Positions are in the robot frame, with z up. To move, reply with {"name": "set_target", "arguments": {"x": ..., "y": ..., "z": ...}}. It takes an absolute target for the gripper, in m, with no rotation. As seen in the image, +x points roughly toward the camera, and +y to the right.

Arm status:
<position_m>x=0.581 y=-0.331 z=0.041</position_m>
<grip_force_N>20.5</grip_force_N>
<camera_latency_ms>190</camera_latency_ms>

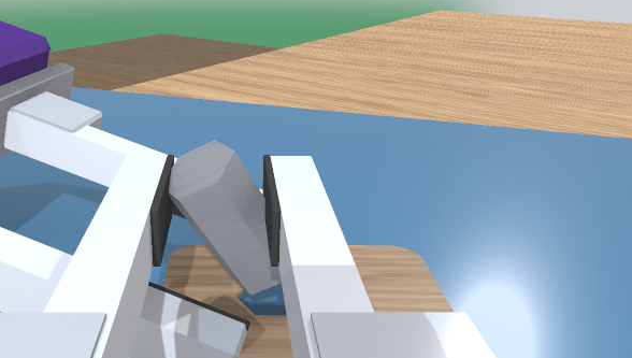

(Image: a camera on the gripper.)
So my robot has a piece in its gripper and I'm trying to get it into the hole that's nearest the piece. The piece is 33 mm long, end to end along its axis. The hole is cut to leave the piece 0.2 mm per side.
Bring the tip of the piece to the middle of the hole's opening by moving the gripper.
{"name": "set_target", "arguments": {"x": 0.583, "y": -0.329, "z": 0.033}}
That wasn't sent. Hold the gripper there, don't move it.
{"name": "set_target", "arguments": {"x": 0.581, "y": -0.331, "z": 0.041}}
